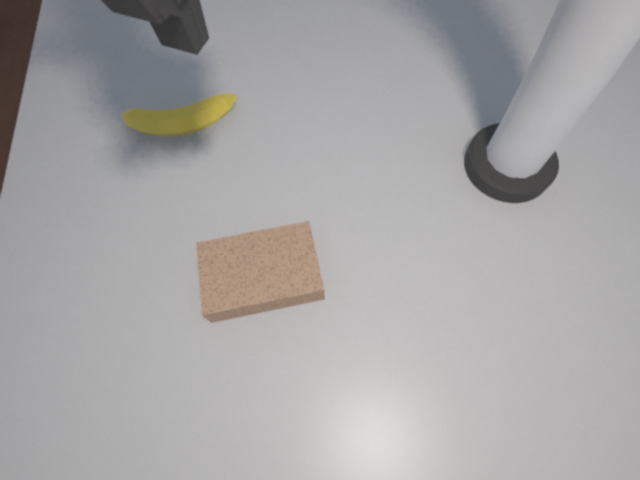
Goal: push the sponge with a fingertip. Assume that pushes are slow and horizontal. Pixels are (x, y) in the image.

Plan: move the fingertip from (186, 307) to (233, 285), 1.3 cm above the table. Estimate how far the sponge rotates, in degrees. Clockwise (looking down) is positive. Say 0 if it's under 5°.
0
